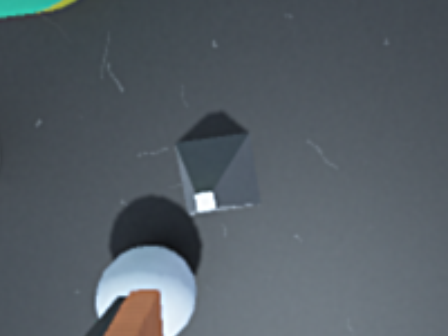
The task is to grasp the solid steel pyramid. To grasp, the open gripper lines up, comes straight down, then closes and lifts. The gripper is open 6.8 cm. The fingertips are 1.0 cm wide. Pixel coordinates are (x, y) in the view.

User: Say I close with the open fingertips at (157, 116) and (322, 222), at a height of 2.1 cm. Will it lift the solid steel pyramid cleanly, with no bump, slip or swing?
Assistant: No.
